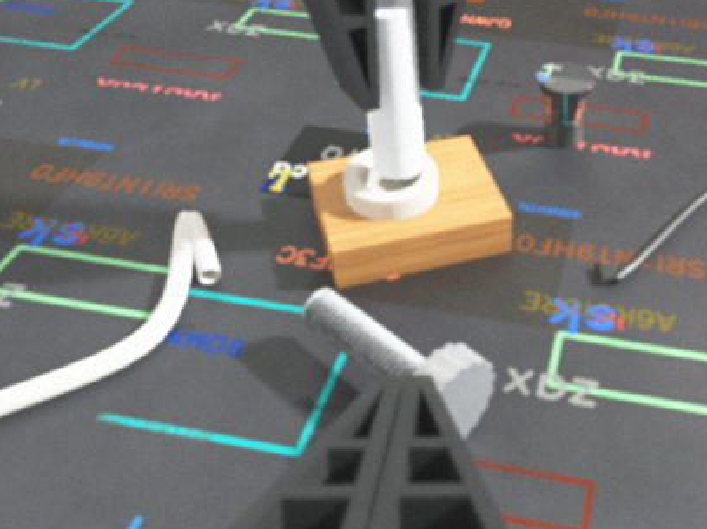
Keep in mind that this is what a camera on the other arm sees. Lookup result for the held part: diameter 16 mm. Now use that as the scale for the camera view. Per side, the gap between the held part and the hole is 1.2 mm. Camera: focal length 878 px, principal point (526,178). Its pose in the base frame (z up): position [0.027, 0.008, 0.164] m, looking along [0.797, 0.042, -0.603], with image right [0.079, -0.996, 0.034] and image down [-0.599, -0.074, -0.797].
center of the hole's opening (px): (390,172)
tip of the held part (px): (398,163)
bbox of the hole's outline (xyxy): [361, 156, 418, 189]
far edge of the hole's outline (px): (389,156)
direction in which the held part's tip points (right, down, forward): [-0.02, 0.78, 0.62]
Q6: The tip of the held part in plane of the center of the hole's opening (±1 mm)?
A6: no
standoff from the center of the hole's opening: 5 mm
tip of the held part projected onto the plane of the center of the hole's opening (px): (399,175)
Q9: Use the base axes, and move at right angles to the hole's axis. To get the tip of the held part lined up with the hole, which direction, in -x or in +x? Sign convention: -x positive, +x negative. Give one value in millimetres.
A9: -1
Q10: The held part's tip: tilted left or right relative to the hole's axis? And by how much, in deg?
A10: right, 1.2°
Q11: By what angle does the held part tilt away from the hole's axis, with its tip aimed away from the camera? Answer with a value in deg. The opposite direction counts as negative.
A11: 1.1
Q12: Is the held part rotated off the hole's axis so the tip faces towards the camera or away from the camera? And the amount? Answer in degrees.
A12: away, 1.1°
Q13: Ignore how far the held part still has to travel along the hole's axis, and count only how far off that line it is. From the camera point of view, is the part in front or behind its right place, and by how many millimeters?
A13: In front, 2 mm
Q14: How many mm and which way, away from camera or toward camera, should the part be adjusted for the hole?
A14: 2 mm away from the camera.
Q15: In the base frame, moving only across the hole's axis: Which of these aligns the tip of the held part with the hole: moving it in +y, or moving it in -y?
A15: +y
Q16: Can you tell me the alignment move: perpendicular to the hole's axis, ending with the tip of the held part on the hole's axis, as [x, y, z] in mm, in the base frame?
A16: [1.3, 3.3, 0.0]
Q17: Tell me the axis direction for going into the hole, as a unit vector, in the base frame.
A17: [0.00, 0.00, -1.00]
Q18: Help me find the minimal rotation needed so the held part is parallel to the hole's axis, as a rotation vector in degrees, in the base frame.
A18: [1, 1, 0]
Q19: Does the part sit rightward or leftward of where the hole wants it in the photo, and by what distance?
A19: Rightward, 3 mm
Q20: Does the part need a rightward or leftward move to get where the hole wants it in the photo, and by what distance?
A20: Leftward, 3 mm
